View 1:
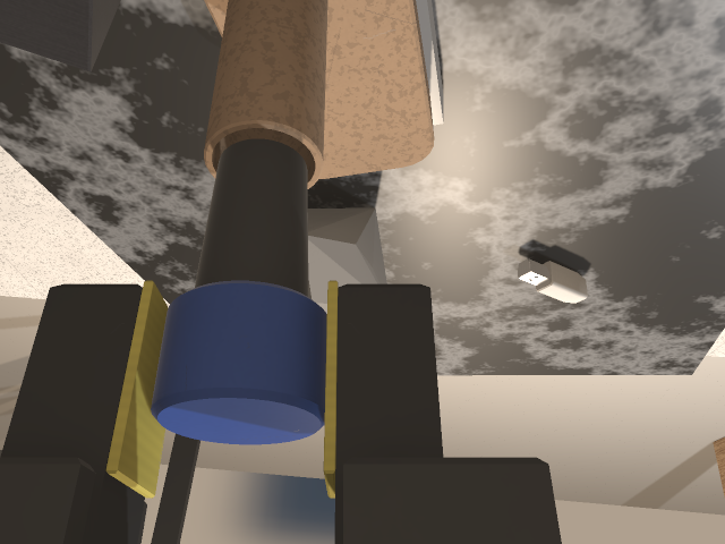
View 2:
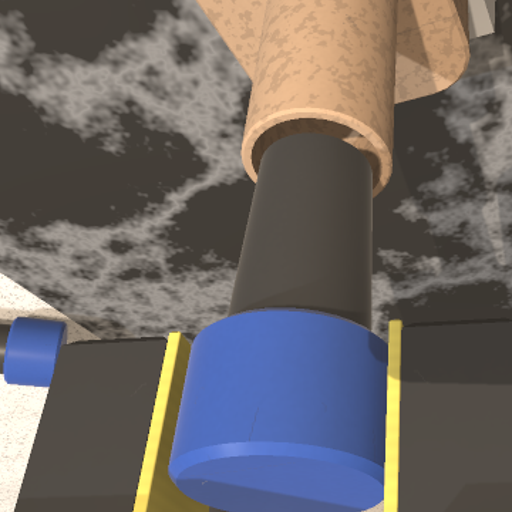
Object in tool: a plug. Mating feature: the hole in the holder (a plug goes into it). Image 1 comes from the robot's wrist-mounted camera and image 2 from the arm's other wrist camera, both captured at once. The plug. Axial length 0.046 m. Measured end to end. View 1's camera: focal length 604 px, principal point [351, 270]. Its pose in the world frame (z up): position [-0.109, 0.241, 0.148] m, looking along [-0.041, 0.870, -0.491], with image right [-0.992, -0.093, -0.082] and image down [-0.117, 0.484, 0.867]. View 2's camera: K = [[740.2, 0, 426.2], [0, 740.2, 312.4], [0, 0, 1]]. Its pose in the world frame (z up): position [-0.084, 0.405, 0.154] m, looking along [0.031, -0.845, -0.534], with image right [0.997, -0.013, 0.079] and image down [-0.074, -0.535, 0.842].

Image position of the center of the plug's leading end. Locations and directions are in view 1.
[263, 169]
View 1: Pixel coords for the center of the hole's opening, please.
[264, 164]
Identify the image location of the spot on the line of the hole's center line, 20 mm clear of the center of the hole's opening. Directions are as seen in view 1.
[255, 259]
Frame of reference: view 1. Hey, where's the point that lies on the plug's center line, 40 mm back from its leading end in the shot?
[244, 383]
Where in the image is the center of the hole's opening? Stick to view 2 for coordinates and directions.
[317, 165]
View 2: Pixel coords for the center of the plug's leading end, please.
[316, 172]
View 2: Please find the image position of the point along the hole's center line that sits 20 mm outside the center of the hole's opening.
[305, 283]
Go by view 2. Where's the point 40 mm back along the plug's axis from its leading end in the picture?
[288, 440]
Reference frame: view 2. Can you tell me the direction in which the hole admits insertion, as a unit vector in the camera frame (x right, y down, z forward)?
[0.00, -0.86, 0.51]
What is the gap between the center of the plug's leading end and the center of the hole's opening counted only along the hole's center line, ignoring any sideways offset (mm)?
1.2 mm
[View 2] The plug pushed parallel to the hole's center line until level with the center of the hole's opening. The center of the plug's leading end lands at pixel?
[317, 166]
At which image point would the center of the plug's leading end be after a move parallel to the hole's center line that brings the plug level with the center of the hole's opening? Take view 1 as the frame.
[263, 164]
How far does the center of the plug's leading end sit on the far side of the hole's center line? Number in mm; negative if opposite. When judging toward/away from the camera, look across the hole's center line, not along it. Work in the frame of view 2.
0.2
